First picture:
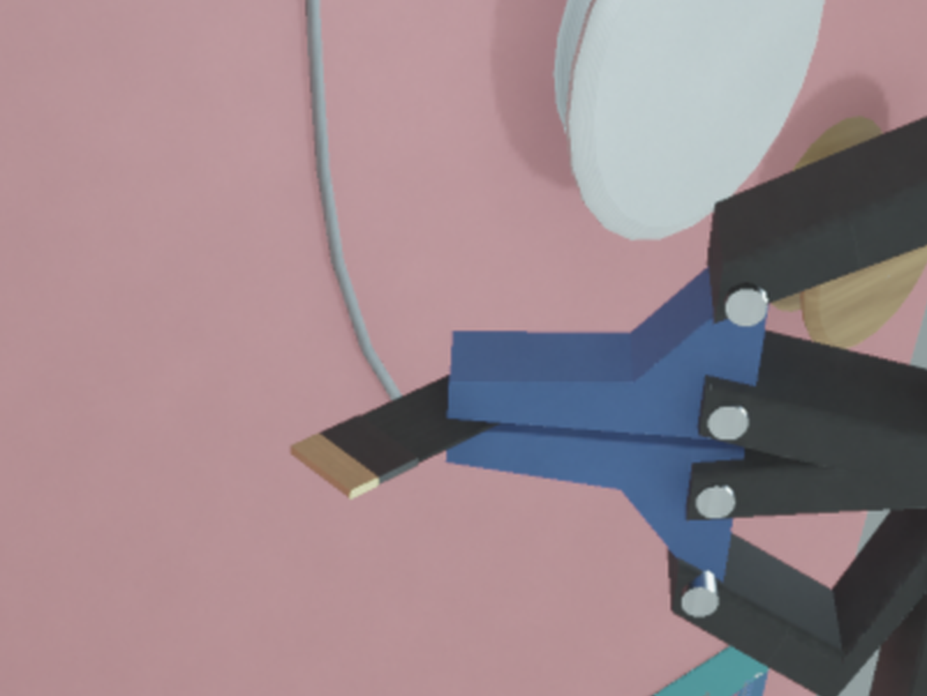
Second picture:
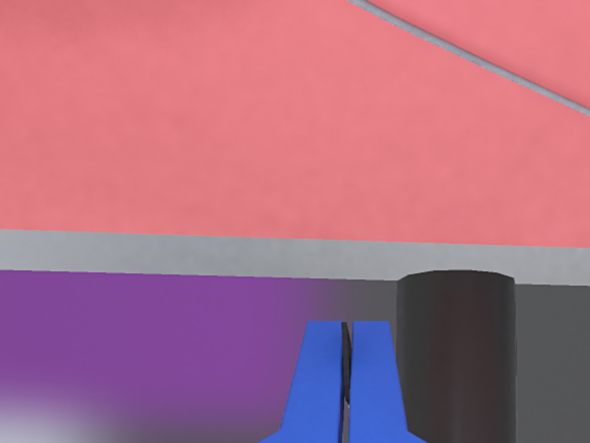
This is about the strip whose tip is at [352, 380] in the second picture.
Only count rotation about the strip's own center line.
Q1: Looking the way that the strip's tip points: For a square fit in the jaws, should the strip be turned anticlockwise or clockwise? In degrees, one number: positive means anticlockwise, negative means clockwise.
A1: -4

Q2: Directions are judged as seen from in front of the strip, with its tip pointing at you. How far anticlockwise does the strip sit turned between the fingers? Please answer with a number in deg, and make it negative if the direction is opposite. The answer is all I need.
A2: -4
